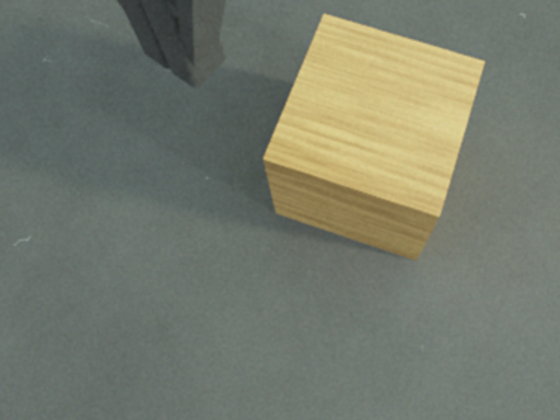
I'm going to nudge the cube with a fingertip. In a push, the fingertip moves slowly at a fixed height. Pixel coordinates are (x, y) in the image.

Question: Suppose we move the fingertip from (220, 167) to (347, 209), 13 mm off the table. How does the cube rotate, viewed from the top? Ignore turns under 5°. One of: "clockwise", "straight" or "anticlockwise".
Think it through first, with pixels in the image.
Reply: In the image, it goes mostly right.
The center of mass is at (372, 143). Projected to the push's height, it's at (370, 155).
The push's line passes below the center of mass.
Pushing right, below the center of mass, turns it counterclockwise.
Answer: anticlockwise
